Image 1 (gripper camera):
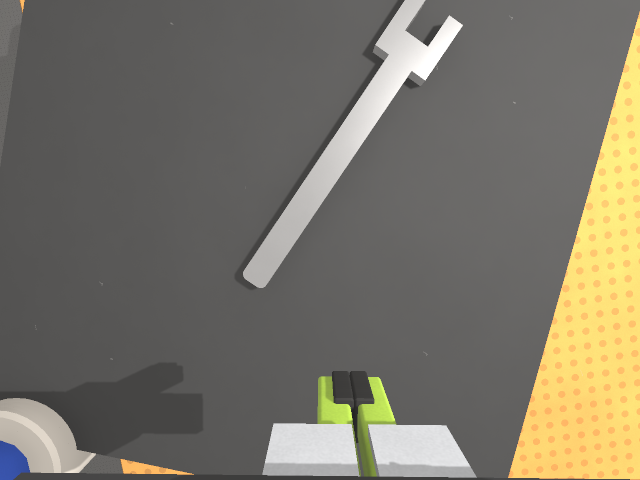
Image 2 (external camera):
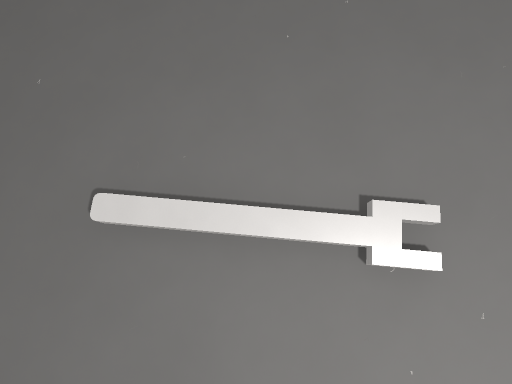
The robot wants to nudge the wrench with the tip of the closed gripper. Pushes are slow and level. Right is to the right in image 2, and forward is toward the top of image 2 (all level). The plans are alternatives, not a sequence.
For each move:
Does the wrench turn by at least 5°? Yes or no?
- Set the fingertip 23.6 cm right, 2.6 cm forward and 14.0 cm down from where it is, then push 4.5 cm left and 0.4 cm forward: No
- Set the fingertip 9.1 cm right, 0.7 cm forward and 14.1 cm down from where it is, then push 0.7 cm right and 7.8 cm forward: Yes
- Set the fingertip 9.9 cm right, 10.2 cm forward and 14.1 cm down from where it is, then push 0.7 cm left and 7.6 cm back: Yes
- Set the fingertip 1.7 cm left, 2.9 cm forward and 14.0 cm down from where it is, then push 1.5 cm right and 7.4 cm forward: Yes
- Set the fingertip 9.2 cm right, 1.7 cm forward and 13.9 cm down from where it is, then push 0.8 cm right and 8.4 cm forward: Yes
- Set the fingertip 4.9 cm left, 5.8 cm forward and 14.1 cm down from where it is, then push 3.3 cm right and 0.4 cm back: No
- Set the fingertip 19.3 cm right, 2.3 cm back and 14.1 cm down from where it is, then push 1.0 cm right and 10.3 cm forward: Yes
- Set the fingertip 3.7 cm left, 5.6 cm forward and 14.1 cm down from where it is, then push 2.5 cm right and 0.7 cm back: No
